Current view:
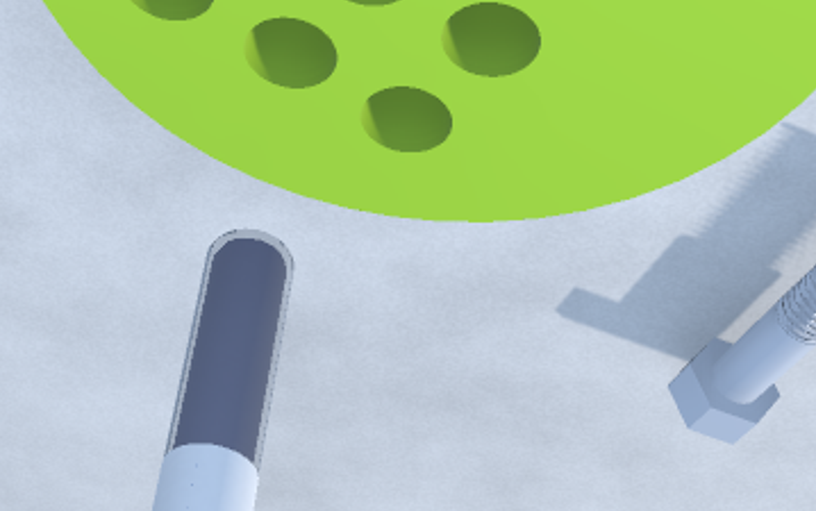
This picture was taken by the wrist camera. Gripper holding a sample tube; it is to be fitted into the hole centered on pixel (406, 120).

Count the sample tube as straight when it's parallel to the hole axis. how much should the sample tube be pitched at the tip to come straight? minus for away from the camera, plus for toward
+3°

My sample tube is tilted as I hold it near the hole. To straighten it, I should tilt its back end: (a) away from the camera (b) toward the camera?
a

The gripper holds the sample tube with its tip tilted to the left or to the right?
The tip is tilted to the left.

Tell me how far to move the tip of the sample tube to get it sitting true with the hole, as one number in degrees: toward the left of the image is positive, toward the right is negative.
-2°

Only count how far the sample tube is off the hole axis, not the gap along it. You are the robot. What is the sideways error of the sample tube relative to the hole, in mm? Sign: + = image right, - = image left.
-15 mm

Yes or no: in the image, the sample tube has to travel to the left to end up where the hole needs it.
No

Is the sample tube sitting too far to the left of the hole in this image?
Yes
